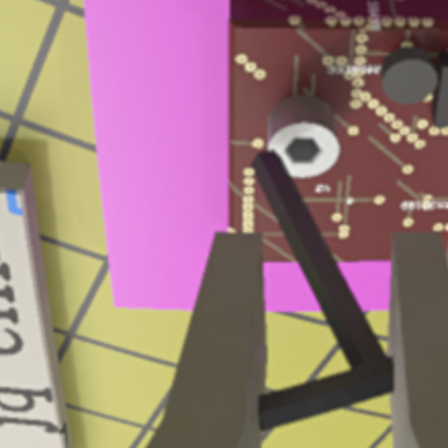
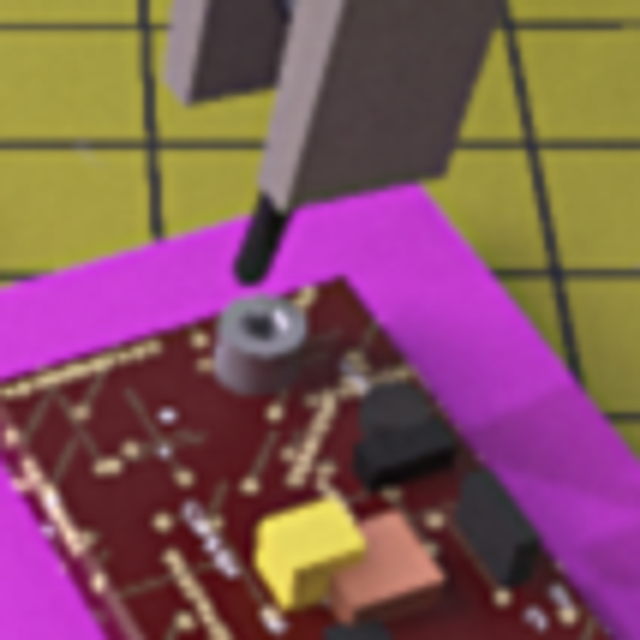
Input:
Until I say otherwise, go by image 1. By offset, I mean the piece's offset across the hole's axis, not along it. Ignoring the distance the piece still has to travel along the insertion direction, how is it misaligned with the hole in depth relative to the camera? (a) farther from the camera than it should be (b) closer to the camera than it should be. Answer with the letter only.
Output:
b
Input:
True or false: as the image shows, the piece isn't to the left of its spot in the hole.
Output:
False
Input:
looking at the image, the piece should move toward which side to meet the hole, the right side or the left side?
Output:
the right side
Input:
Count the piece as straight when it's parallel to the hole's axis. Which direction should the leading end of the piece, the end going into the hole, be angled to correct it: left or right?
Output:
right
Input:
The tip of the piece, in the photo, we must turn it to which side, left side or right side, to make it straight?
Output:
right
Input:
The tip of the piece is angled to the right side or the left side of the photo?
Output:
It is angled to the left side.
